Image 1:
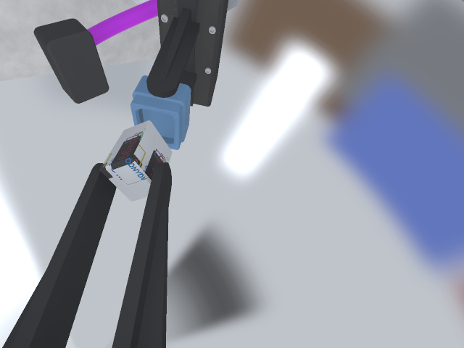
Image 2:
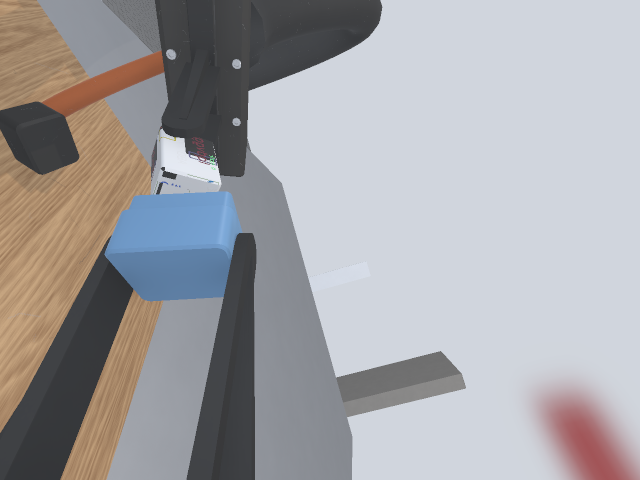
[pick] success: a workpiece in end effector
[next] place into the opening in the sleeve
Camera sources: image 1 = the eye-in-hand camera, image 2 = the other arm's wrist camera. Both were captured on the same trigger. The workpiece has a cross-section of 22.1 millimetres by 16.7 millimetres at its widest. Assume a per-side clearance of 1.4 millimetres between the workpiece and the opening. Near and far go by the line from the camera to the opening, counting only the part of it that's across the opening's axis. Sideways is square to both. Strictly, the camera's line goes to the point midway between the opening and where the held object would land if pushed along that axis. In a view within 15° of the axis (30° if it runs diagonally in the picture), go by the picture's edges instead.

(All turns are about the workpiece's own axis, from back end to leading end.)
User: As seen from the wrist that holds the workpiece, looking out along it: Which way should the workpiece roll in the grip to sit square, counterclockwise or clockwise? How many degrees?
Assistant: clockwise, 21°
